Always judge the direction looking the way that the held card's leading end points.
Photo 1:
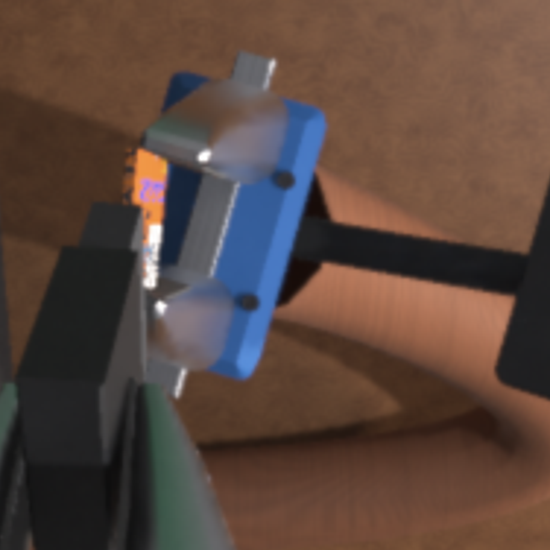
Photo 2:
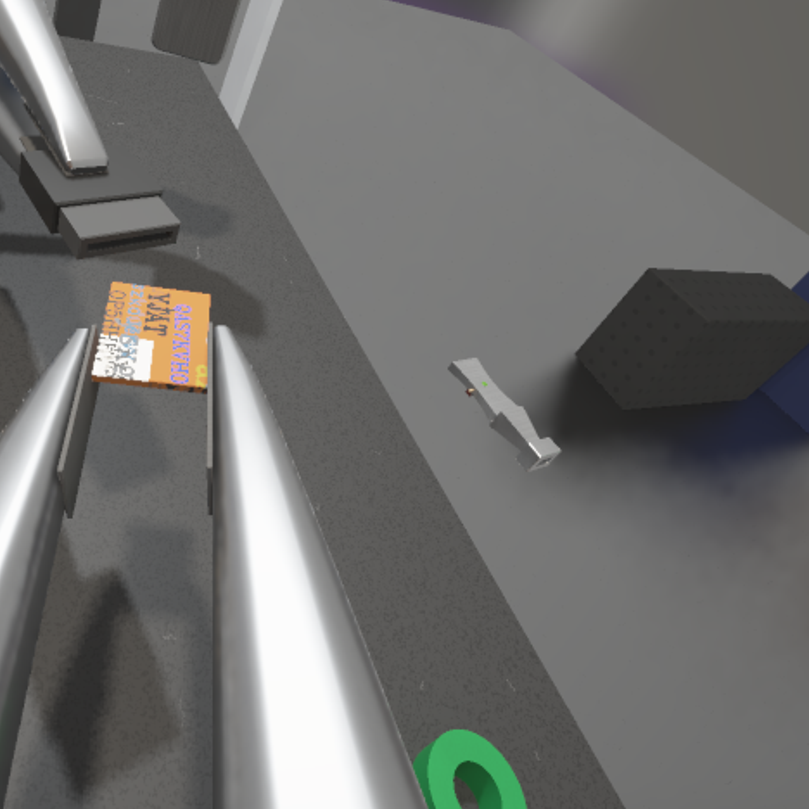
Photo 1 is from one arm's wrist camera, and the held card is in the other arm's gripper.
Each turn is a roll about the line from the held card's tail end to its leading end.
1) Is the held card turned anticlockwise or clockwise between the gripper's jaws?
Clockwise

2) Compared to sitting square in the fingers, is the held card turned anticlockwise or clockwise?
Clockwise
